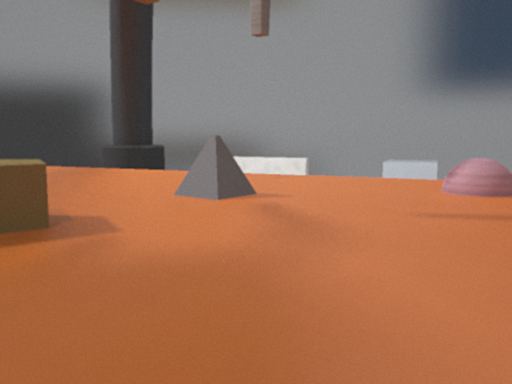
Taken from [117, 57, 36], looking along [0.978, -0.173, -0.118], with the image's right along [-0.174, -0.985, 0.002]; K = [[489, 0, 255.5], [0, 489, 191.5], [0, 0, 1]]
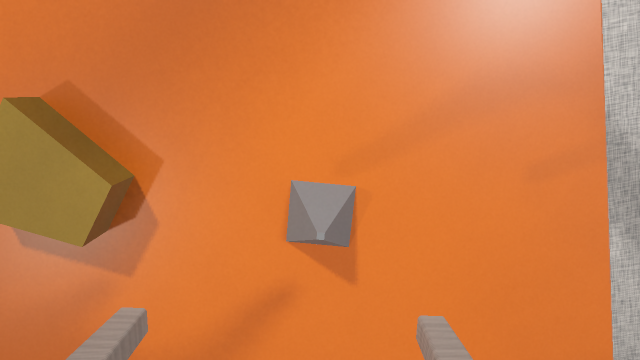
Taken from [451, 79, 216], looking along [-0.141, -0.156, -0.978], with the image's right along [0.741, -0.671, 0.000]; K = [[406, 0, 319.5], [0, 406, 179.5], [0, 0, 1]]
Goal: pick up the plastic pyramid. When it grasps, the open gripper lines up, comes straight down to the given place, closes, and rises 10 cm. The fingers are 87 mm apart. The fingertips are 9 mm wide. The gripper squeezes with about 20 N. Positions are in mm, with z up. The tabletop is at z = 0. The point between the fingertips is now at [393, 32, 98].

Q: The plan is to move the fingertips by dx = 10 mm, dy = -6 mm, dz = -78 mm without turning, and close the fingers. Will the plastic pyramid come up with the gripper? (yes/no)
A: yes
